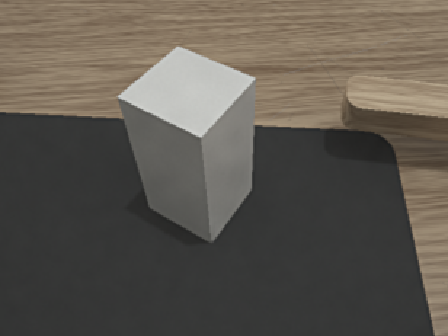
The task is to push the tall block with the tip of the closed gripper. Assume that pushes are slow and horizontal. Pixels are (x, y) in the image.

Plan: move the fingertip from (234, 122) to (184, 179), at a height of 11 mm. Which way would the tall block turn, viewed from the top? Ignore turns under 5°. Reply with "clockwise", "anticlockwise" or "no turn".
anticlockwise
